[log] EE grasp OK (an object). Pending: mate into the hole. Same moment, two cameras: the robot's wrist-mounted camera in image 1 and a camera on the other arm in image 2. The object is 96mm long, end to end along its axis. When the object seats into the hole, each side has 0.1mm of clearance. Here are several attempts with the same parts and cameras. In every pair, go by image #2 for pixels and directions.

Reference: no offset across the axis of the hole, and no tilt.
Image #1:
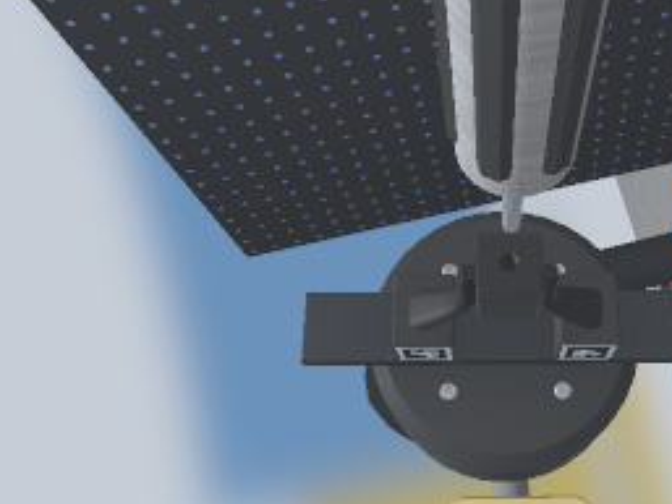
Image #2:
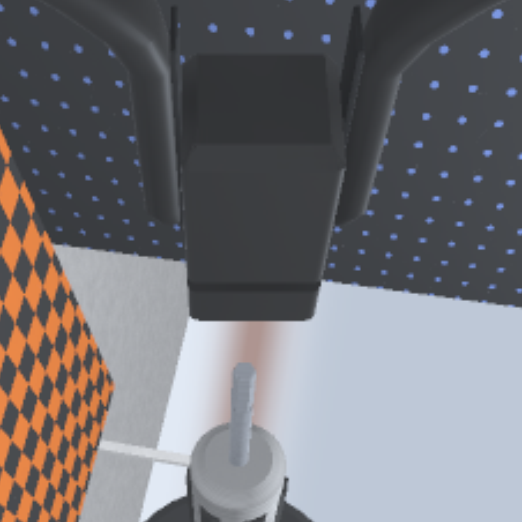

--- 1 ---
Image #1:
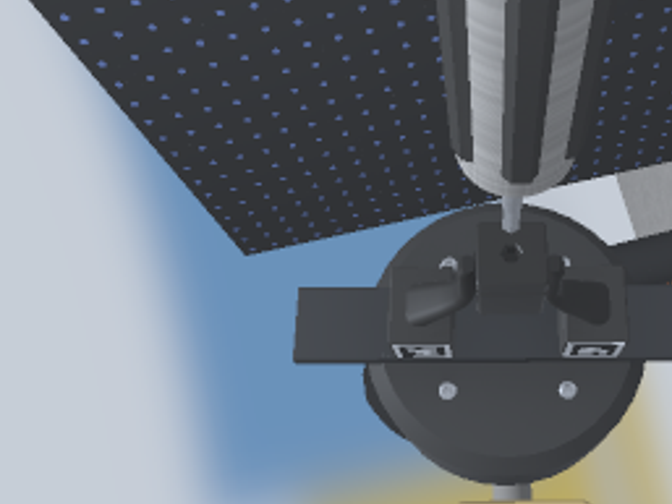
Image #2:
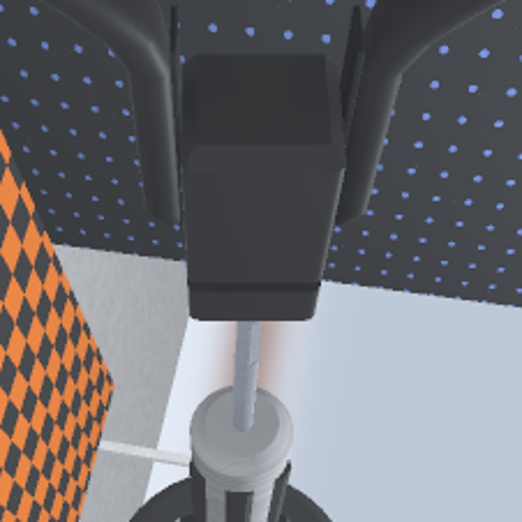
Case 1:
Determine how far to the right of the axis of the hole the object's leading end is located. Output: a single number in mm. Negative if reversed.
0.2
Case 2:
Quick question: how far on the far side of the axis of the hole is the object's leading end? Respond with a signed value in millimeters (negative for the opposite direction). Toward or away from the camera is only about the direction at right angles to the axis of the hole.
2.0
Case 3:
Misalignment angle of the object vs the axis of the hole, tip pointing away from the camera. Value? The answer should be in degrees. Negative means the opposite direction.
0
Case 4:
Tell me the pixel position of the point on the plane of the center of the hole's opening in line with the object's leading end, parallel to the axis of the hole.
[253, 261]

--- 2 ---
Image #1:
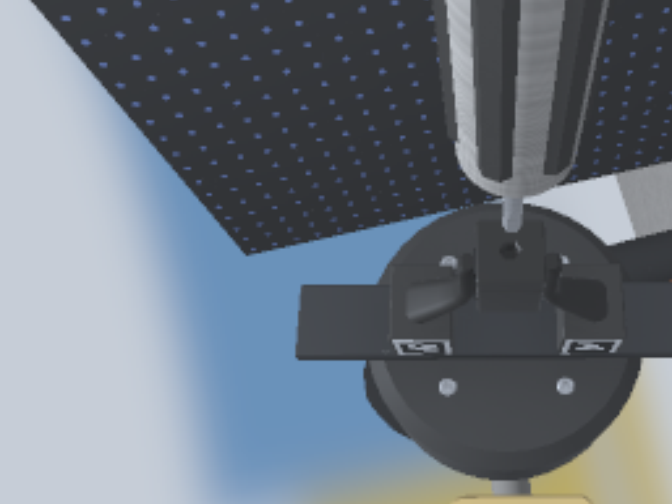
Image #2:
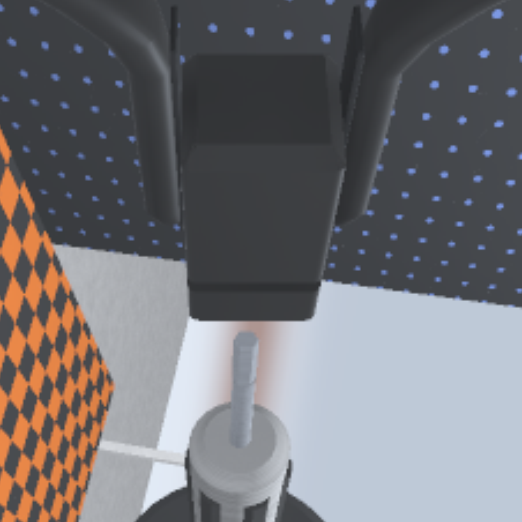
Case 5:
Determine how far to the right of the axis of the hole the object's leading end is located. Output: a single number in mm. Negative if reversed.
0.0
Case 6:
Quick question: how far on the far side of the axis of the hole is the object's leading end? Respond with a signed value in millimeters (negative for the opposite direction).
0.1
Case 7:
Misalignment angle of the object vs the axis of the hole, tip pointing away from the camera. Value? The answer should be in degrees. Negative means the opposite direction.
0
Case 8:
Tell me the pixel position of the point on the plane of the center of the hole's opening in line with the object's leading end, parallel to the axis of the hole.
[250, 273]

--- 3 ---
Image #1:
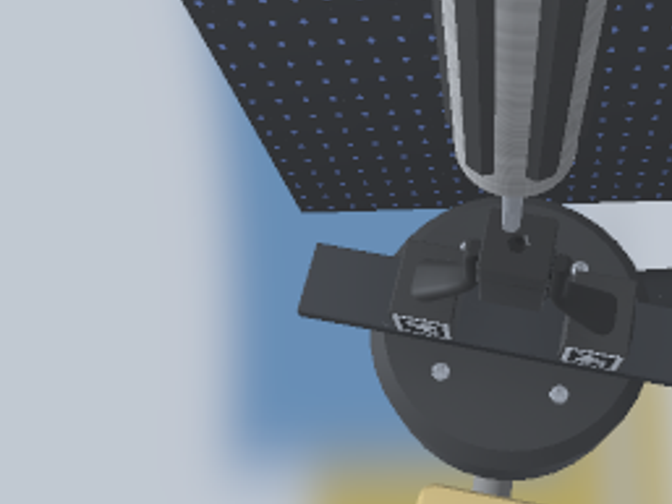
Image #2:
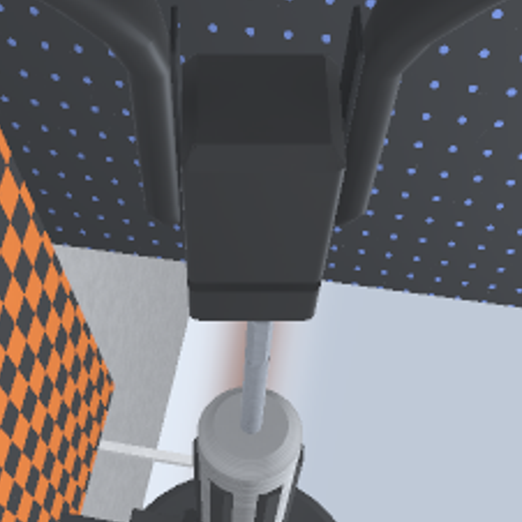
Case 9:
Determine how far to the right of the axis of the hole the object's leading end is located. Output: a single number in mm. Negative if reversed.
1.8
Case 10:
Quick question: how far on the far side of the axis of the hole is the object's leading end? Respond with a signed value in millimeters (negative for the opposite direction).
0.5
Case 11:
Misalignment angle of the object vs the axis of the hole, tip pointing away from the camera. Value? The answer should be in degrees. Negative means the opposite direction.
0
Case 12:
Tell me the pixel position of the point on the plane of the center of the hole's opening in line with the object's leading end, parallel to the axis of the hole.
[265, 271]

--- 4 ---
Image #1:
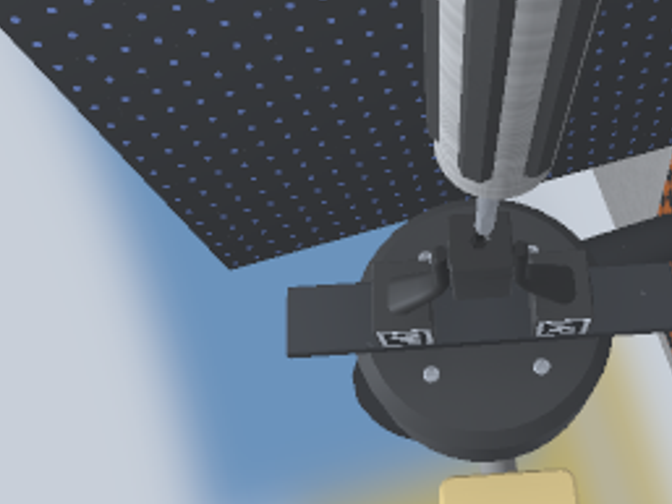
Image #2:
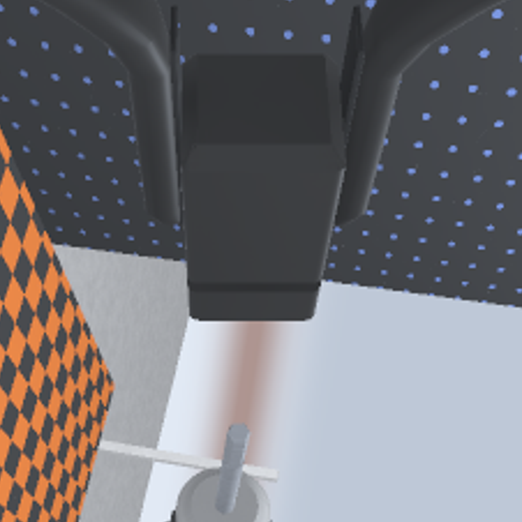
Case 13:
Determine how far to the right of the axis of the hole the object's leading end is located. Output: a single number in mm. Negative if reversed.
-0.2
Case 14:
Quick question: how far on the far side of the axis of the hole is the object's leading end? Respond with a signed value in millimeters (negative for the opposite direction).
-8.2
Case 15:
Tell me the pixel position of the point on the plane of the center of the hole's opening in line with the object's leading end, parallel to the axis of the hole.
[245, 327]
